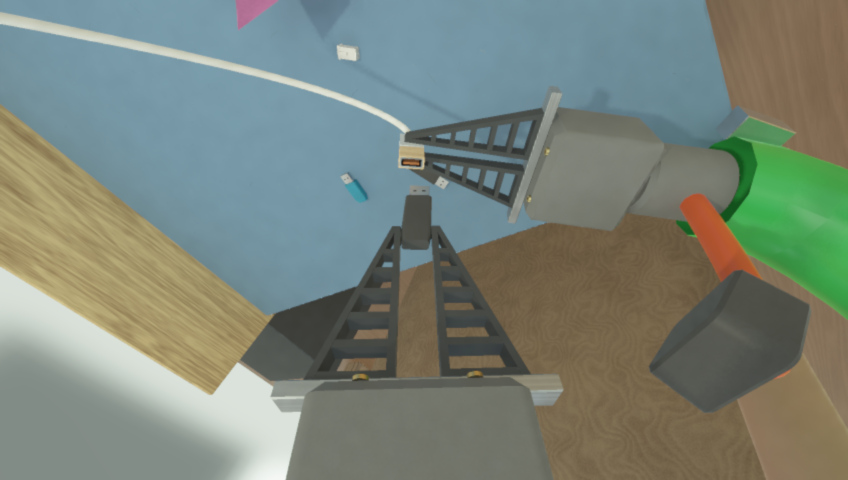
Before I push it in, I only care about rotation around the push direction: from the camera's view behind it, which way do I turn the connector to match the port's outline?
Clockwise
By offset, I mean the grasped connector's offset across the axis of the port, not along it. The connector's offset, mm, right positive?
4.9 mm
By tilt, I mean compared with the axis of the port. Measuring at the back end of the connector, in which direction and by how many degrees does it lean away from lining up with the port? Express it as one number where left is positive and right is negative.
+4°
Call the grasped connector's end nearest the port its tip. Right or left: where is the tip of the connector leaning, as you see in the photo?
right
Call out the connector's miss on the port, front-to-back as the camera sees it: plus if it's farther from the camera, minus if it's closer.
+11.3 mm
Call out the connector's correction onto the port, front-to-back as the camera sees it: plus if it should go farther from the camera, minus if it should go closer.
-11.3 mm
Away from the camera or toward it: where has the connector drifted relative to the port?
Away from it
